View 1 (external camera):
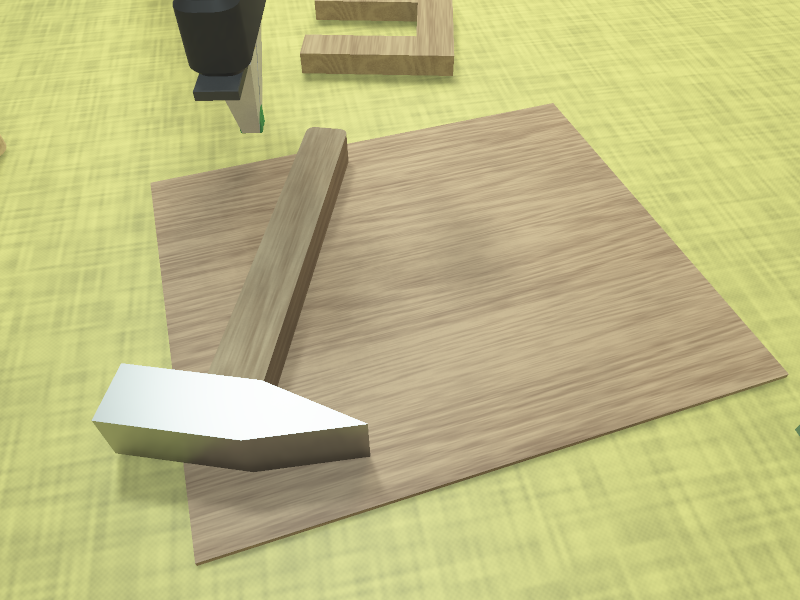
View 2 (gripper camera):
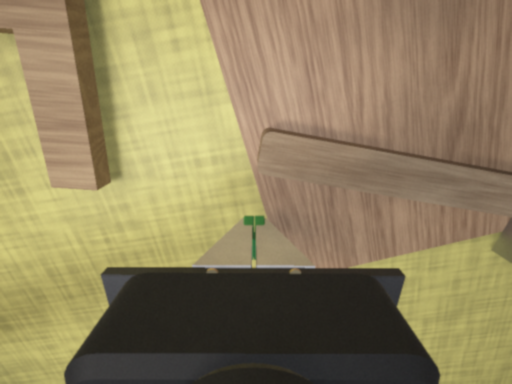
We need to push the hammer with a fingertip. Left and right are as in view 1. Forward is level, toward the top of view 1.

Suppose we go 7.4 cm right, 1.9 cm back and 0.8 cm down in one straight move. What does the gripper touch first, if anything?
The hammer
